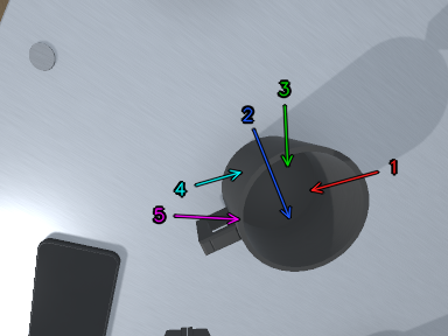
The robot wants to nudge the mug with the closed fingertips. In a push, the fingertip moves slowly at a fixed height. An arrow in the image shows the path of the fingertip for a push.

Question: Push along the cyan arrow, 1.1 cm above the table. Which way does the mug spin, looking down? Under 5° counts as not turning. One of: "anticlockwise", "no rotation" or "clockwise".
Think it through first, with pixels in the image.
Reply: The push goes from (196, 185) to (240, 172).
In the image, it goes mostly right.
The center of mass is at (273, 198). Projected to the push's height, it's at (266, 191).
The push's line passes above the center of mass.
Pushing right, above the center of mass, turns it clockwise.
Answer: clockwise
